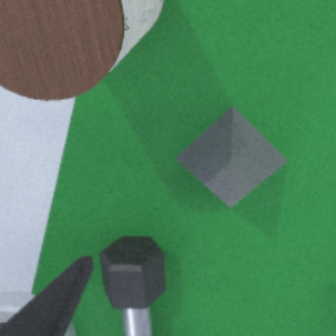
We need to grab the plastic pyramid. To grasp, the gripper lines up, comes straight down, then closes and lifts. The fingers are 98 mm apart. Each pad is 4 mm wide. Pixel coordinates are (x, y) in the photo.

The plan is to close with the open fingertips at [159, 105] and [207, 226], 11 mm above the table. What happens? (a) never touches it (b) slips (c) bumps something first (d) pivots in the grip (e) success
b
